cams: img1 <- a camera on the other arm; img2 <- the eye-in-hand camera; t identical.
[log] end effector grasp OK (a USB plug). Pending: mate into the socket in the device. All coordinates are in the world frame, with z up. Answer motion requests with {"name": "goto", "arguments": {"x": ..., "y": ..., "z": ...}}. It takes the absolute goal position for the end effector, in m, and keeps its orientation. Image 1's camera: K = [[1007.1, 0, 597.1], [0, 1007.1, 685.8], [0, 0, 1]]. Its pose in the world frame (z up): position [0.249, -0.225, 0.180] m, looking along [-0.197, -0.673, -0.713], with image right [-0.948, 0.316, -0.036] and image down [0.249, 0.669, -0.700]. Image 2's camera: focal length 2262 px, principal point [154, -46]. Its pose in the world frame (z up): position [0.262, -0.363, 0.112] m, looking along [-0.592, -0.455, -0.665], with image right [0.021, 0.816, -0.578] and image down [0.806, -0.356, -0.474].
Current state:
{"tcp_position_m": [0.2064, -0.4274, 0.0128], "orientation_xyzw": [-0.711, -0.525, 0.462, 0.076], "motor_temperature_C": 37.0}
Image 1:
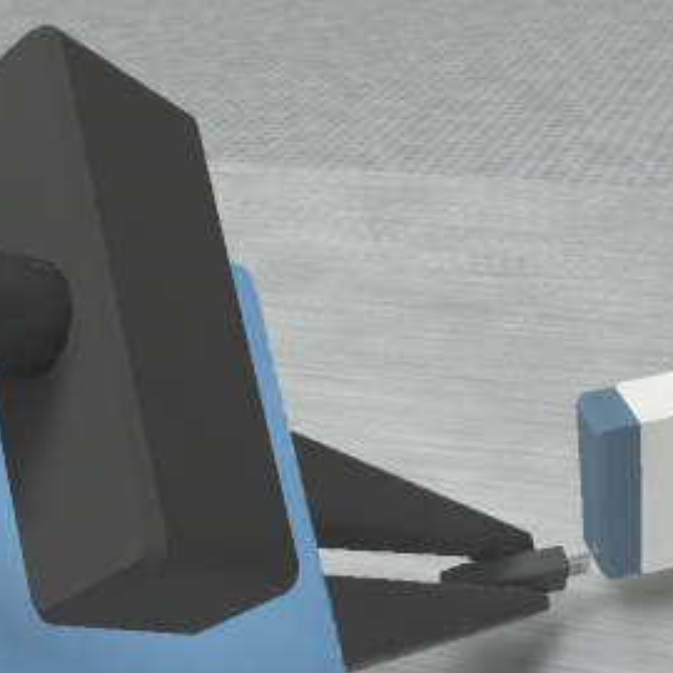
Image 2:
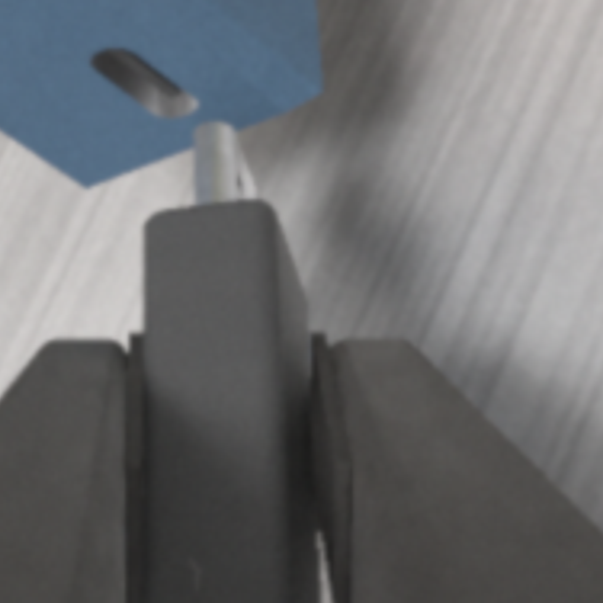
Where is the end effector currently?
[0.2064, -0.4274, 0.0128]
